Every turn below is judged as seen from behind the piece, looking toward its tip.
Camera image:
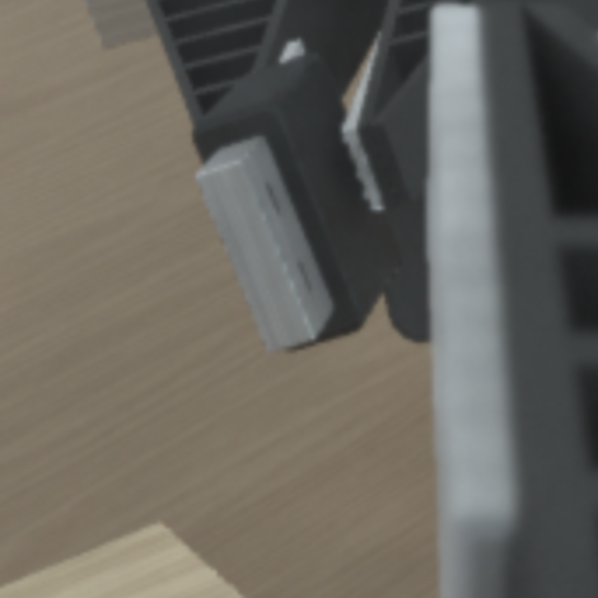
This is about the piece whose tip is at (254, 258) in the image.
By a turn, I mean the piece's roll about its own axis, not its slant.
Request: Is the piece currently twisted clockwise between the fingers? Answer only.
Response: Yes
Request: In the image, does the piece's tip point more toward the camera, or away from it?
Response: Toward
